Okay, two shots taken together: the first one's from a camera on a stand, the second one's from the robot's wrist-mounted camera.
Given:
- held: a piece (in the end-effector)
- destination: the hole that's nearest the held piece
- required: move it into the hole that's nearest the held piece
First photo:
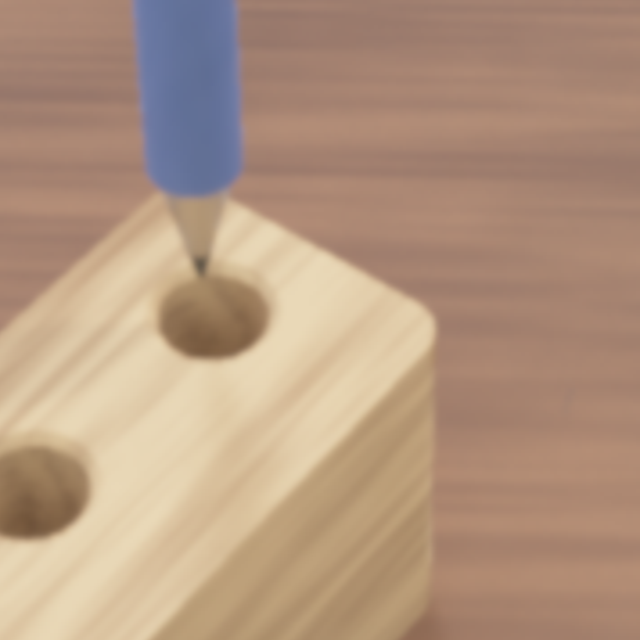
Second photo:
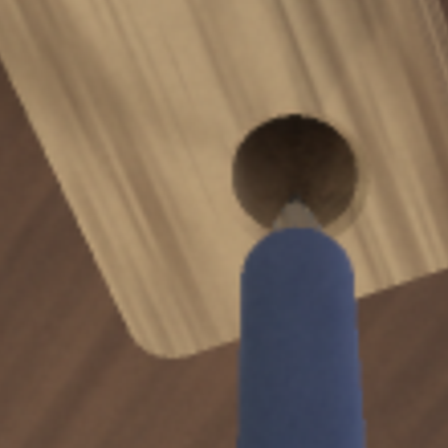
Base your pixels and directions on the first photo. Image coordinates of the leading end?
[201, 274]
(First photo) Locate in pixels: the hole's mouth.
[212, 310]
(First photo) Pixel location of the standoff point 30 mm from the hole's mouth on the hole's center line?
[199, 86]
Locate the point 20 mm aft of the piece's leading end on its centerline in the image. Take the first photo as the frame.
[191, 124]
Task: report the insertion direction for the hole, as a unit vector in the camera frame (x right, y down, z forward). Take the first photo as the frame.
[0.03, 0.74, 0.67]
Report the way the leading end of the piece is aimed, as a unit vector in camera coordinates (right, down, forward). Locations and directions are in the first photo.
[0.03, 0.74, 0.67]
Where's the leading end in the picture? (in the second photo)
[295, 198]
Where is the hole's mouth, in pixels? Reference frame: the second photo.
[294, 180]
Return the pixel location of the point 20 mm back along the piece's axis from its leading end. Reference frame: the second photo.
[298, 309]
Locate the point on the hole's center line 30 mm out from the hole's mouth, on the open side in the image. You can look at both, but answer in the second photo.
[298, 347]
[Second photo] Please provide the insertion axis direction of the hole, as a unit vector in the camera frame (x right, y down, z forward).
[-0.02, -0.64, 0.77]
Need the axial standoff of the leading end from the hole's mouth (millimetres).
5.8
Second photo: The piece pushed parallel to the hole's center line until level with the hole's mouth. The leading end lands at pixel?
[294, 169]
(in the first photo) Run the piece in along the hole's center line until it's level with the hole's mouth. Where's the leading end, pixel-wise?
[203, 314]
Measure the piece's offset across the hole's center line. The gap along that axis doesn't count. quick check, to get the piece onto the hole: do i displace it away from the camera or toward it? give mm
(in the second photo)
away from the camera, 1.0 mm
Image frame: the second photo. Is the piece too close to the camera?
Yes.
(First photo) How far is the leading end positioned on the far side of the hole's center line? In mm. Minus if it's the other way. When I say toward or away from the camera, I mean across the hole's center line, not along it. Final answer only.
-0.5
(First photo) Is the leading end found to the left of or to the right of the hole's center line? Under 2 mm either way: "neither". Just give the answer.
neither
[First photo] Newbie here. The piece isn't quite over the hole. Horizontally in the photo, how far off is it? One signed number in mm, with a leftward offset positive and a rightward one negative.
+0.9 mm
